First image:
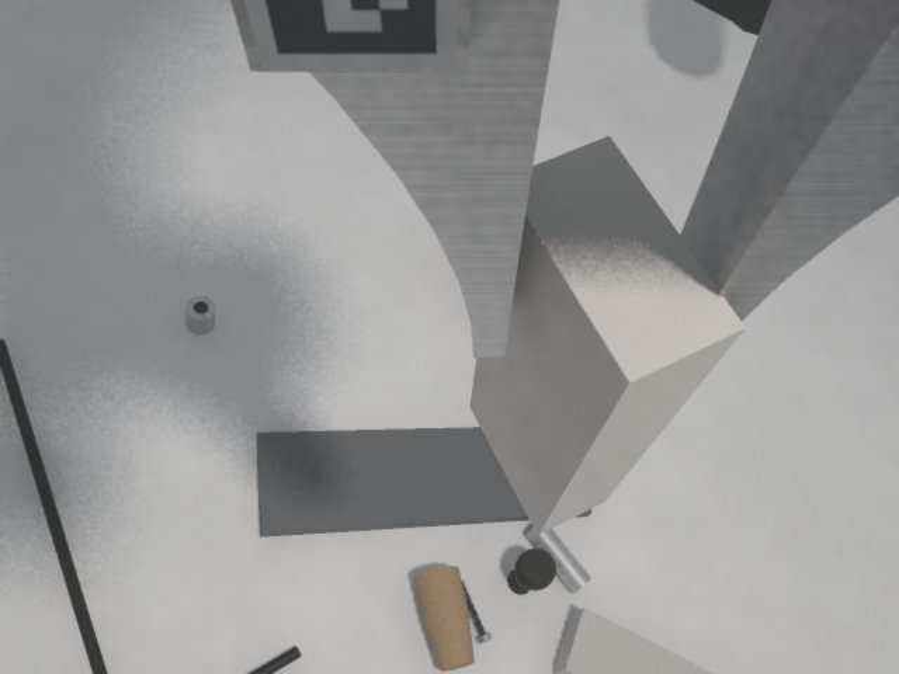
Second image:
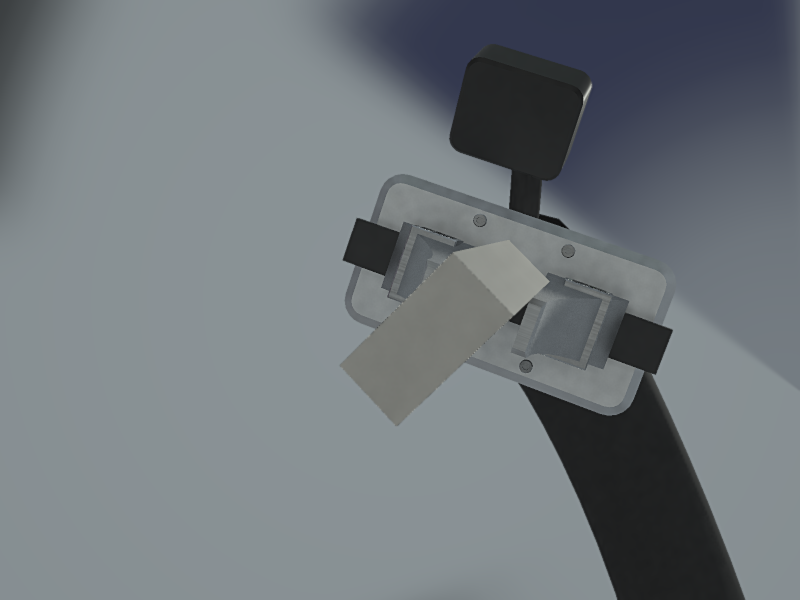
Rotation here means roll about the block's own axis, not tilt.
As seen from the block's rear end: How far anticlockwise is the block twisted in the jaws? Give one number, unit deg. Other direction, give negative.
26
